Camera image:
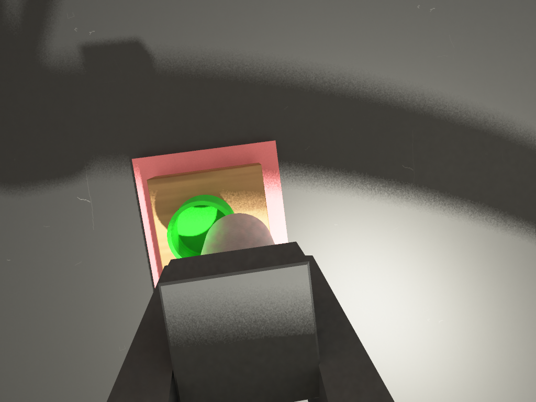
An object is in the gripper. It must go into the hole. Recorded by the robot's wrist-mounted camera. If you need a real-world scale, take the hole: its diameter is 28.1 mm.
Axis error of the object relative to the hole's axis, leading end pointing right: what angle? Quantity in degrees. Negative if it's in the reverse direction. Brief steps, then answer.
Leading end at [238, 245]
50 mm back along its center line: [241, 290]
If it were straight, that would be at [241, 290]
The difference has a component of 0.0 px right
At about 3.6 px/mm, that's 0.0 / 3.6 = 0.0 mm
Its rear end leans asin(0.0 / 50) = 0° that way
Final answer: 0
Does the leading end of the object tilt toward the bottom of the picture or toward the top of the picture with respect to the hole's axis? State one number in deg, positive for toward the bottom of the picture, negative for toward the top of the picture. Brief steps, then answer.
Leading end at [238, 245]
50 mm back along its center line: [241, 290]
If it were straight, that would be at [241, 290]
The difference has a component of 0.0 px toward the top of the picture
At about 3.44 px/mm, that's 0.0 / 3.44 = 0.0 mm
Its rear end leans asin(0.0 / 50) = 0° that way
Final answer: 0
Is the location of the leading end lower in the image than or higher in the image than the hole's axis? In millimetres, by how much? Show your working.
Leading end at [238, 245], hole at [202, 235]
Gap along the axis ≈ 24.3 mm
Pushed straight in, it lands at [238, 232]
Its miss has a component of 2.2 px toward the top of the picture
Scale that way ≈ 2.13 px/mm
Offset = 2.2 / 2.13 = 1.0 mm
Final answer: higher, 1.0 mm
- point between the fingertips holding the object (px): [240, 270]
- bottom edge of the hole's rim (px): [203, 265]
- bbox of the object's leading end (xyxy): [209, 217, 267, 273]
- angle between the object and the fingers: 29 degrees
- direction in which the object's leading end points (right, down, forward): [-0.09, -0.14, 0.99]
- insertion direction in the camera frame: [-0.09, -0.14, 0.99]
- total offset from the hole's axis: 16.4 mm
